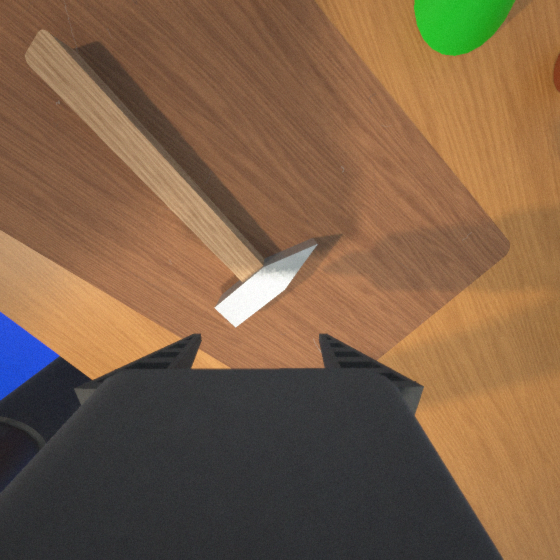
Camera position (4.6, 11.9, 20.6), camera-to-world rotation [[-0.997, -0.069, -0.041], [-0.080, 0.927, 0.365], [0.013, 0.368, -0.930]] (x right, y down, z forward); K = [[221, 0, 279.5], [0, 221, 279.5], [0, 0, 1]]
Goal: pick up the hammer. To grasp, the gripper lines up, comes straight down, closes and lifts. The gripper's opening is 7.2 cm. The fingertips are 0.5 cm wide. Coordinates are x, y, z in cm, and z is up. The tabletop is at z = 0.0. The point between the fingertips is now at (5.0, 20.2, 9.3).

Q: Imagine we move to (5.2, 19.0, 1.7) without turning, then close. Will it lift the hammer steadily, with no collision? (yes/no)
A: no

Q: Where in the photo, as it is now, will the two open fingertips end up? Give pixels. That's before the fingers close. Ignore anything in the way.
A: (224, 275) and (303, 275)

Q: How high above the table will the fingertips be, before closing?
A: 1.7 cm

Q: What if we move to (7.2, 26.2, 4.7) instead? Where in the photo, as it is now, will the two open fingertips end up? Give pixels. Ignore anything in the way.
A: (195, 360) and (275, 359)

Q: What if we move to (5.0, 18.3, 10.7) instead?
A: (190, 322) and (329, 322)

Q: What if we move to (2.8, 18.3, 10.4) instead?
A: (234, 323) and (368, 323)

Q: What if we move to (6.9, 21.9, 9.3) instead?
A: (172, 357) and (285, 356)

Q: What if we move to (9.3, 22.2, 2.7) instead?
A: (176, 308) and (256, 308)

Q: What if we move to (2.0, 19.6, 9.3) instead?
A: (250, 330) and (368, 330)

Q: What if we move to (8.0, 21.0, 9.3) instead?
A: (152, 345) and (269, 344)

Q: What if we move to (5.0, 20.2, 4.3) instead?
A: (220, 300) and (308, 300)
